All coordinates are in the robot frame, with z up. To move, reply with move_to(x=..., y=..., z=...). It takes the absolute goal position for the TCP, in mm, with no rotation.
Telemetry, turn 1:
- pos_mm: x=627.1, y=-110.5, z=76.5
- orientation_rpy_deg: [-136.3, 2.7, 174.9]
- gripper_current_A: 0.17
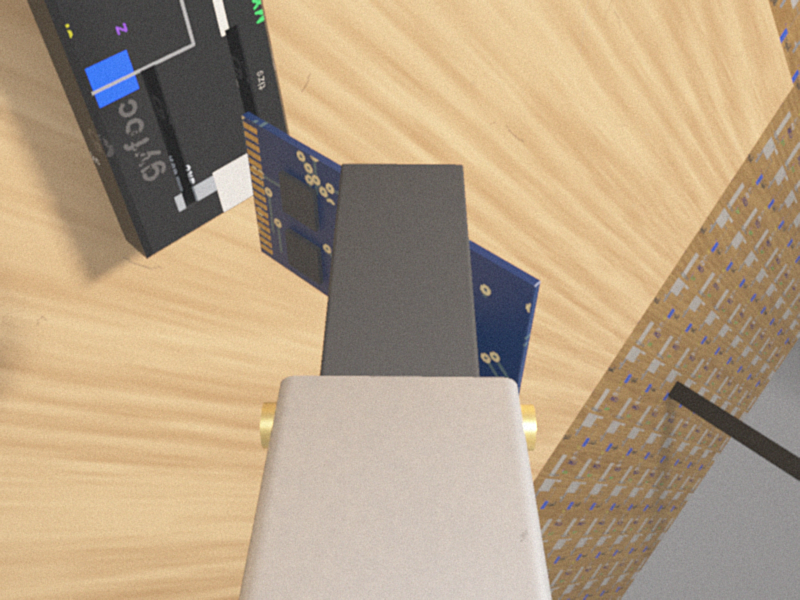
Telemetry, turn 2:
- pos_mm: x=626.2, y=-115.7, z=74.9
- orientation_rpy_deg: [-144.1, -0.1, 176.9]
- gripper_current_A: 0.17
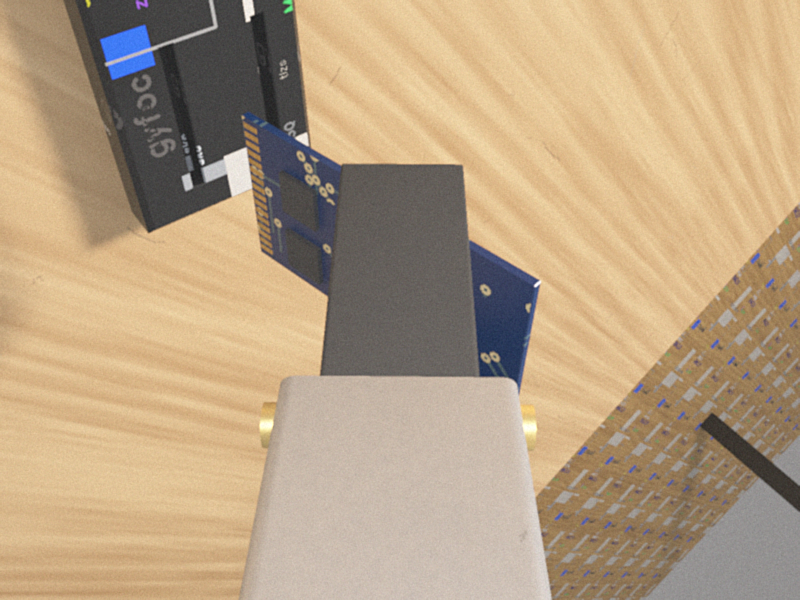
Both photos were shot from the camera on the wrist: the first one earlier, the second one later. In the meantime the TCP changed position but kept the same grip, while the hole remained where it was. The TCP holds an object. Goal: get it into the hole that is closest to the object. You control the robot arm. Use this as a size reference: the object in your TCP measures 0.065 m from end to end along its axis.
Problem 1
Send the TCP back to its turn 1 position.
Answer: move_to(x=627.1, y=-110.5, z=76.5)
